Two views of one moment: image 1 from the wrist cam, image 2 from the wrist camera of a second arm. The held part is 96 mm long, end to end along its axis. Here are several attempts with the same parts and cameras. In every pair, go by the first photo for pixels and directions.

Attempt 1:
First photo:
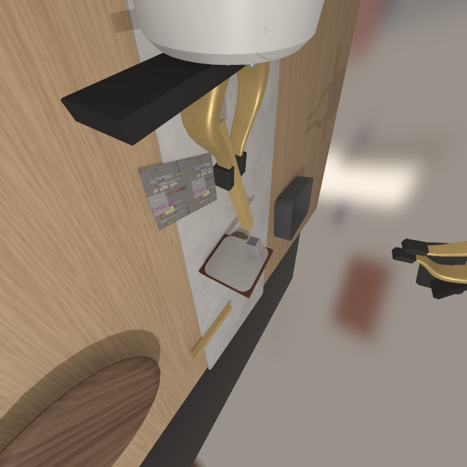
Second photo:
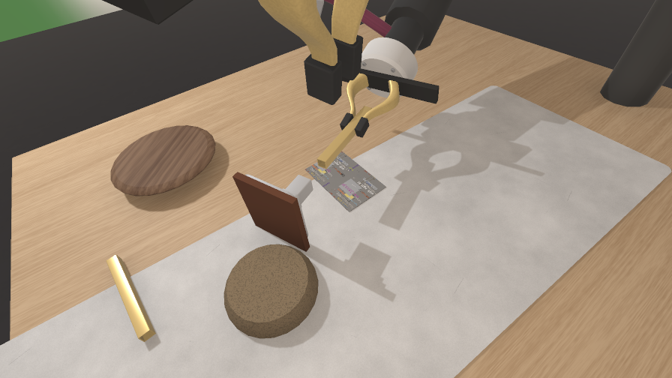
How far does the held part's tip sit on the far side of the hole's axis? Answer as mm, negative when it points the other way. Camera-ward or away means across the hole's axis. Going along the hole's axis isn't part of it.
0.0
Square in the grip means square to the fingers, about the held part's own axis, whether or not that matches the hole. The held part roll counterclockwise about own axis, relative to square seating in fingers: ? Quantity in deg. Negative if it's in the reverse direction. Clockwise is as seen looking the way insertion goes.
0.0
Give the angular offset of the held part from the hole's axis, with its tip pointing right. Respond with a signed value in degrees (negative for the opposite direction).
0.0
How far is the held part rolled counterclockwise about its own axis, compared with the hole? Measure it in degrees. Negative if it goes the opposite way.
0.0
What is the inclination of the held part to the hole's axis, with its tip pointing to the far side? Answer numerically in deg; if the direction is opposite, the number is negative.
0.0

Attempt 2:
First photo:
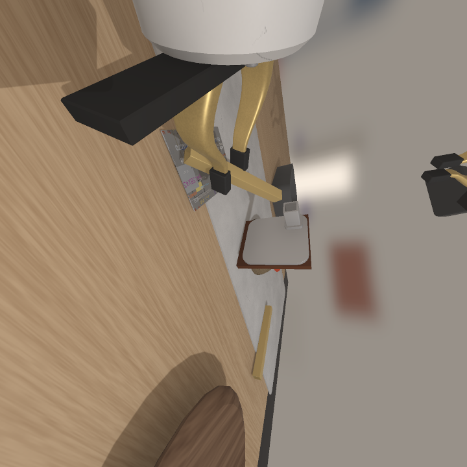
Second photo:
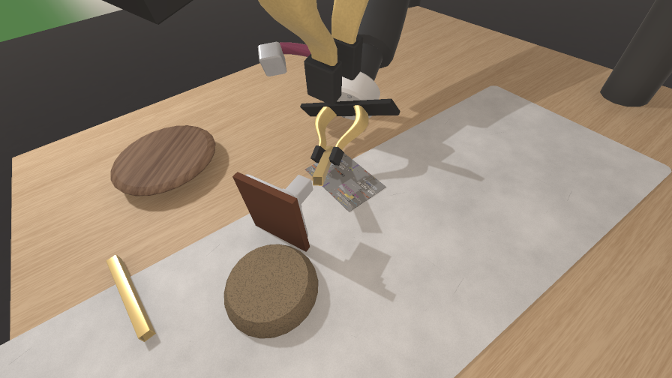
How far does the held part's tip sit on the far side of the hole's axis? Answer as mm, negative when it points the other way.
+4.2
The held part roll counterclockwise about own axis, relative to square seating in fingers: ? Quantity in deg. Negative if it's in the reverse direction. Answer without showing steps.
+9.0
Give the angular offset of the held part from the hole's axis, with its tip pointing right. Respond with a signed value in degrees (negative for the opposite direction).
+28.3
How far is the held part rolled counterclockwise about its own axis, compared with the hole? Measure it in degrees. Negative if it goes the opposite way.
-4.6
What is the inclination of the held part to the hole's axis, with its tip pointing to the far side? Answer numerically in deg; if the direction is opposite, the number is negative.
+21.5

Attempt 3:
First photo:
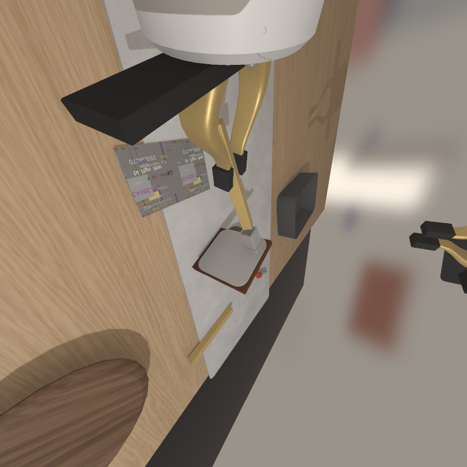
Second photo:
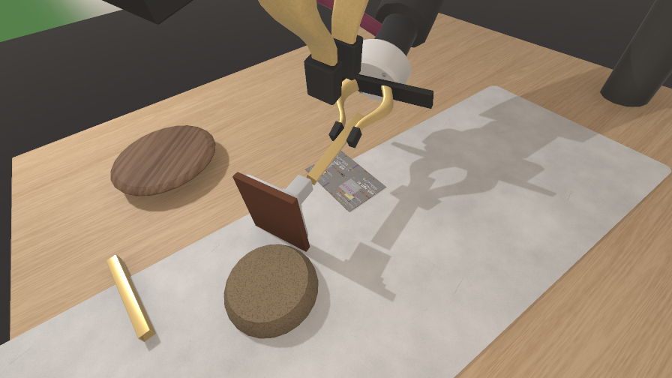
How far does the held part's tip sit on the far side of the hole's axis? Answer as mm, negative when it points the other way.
+2.0
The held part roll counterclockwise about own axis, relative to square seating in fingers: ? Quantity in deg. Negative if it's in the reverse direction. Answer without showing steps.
+24.3
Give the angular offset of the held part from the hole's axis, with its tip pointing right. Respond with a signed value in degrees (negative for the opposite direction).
-2.3
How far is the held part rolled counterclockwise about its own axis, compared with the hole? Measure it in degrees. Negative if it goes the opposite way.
+24.3
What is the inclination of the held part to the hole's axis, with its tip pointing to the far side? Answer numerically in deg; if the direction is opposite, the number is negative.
+3.1

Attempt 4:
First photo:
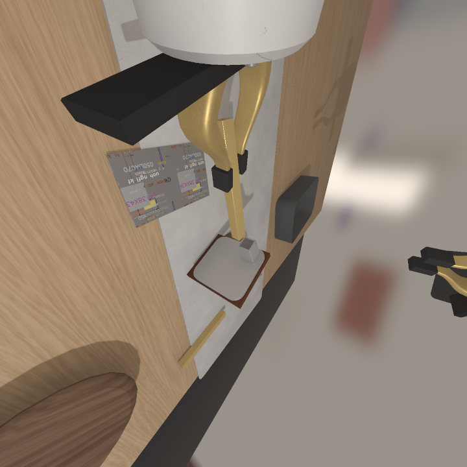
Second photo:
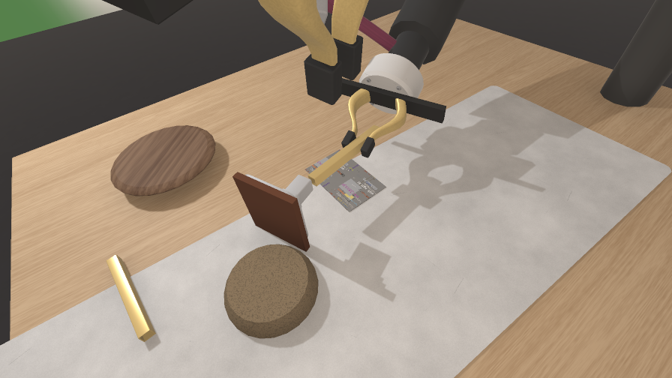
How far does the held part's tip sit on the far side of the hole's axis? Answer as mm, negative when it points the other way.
+5.0
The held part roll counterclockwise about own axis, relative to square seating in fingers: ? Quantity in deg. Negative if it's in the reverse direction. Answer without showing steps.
-11.0
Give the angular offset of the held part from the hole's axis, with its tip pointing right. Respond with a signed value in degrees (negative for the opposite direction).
-10.5
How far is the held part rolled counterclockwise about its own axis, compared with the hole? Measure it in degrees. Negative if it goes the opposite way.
-8.8
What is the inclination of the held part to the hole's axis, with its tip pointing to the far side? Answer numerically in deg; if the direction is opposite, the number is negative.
-8.3

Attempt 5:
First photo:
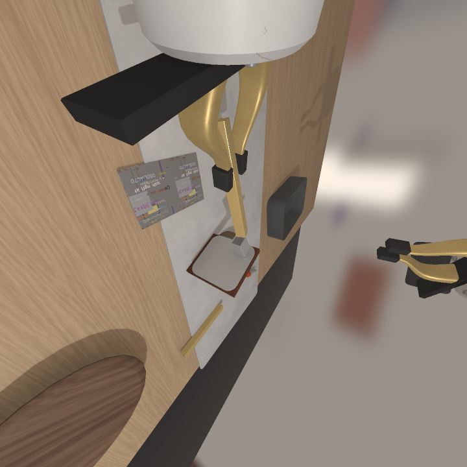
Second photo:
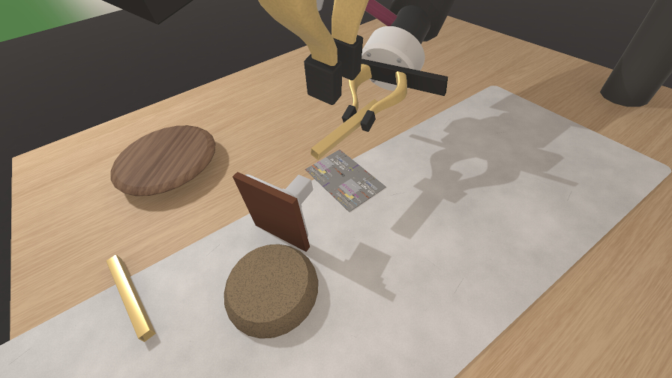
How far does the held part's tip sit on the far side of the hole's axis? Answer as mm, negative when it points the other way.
-12.7
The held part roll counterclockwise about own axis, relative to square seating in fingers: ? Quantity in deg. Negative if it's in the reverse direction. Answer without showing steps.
+16.2
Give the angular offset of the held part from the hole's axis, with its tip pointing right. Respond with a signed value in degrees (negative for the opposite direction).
-7.6
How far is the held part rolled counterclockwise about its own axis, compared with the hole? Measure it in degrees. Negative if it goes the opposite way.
+16.2
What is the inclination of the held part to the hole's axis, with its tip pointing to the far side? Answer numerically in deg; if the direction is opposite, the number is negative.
-6.6
